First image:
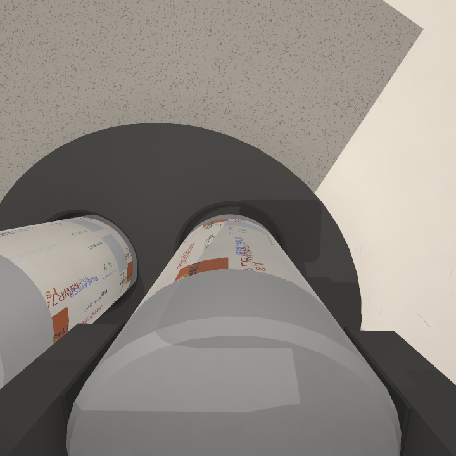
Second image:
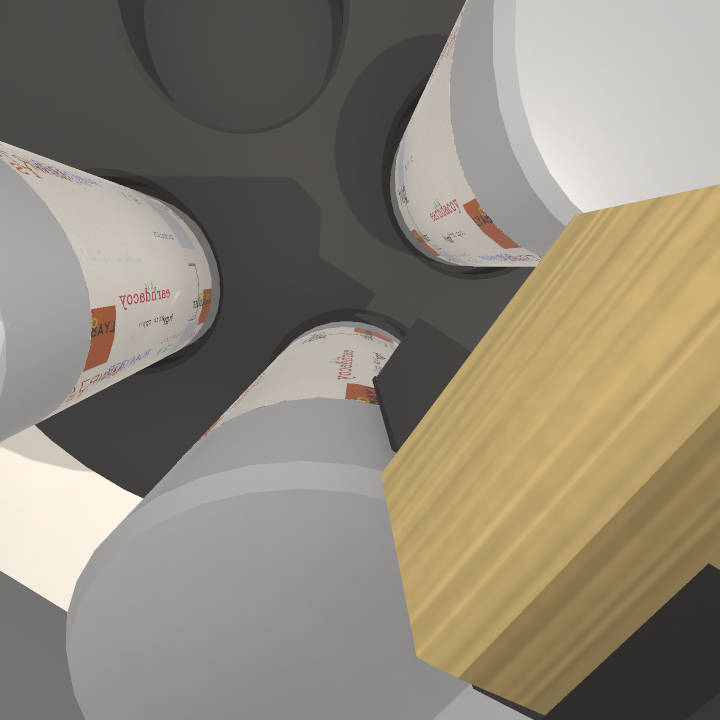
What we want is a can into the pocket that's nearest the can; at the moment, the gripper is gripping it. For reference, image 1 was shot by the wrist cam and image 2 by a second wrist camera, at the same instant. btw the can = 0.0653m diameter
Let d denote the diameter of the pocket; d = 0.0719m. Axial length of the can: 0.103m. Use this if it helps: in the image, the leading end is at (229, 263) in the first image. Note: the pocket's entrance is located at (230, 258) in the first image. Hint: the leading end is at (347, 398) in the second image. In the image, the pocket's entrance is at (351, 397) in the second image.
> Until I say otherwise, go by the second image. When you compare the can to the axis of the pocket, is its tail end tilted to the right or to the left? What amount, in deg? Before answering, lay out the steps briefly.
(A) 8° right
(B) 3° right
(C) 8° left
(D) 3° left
Leading end at (347, 398)
50 mm back along its center line: (339, 464)
If it were straight, that would be at (350, 465)
The difference has a component of 10.5 px to the left
At about 3.61 px/mm, that's 10.5 / 3.61 = 2.9 mm
Its tail end leans asin(2.9 / 50) = 3° that way, so its leading end points to the right
Answer: D
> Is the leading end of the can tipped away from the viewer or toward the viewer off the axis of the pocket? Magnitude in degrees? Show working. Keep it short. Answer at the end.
If it were straight, the can would be seen about 22° from end-on
It's seen about 22° from end-on
Its tail end leans 22 - 22 = 0°
Answer: 0°
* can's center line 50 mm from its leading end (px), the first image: (230, 308)
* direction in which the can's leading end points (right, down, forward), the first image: [0.00, -0.23, 0.97]
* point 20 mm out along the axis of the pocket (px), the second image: (352, 417)
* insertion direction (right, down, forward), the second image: [-0.05, -0.27, 0.96]
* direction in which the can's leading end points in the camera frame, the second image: [0.01, -0.26, 0.96]
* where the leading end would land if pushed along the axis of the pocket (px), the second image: (347, 394)
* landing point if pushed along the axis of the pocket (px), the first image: (230, 261)
